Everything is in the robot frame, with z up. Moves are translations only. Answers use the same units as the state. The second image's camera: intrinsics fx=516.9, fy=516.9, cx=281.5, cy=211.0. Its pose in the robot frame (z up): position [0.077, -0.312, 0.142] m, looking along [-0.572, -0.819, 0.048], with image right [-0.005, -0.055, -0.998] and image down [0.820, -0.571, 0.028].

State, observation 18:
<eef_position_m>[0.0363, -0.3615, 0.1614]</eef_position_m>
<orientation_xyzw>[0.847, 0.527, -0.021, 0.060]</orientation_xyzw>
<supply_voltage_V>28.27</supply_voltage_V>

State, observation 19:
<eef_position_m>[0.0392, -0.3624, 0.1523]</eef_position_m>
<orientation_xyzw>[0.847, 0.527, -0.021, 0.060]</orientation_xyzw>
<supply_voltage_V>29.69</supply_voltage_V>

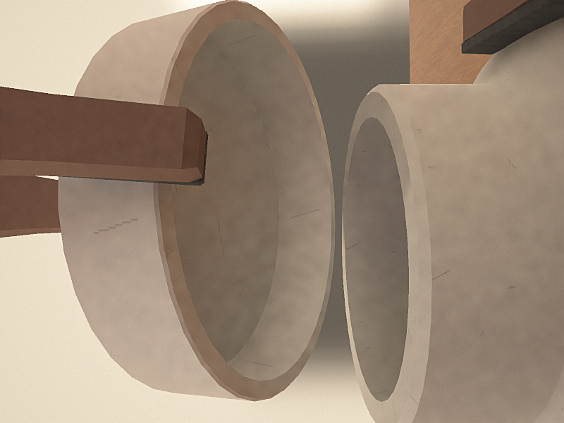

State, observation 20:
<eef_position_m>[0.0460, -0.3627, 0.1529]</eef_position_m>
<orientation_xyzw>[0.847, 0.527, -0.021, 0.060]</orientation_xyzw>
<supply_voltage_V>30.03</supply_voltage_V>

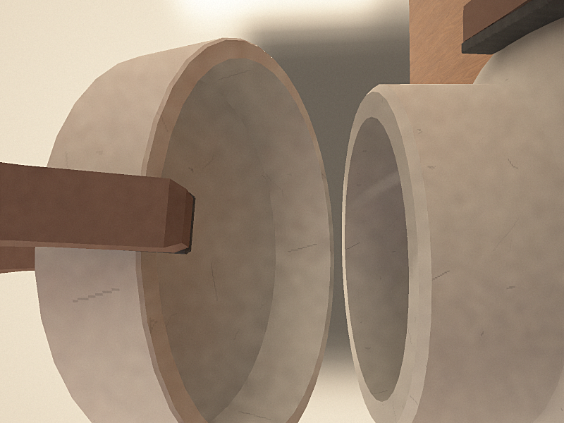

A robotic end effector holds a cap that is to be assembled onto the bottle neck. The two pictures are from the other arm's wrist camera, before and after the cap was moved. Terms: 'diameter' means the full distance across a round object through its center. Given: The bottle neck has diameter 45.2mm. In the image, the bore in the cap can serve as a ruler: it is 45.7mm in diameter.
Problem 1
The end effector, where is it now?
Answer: [0.0460, -0.3627, 0.1529]
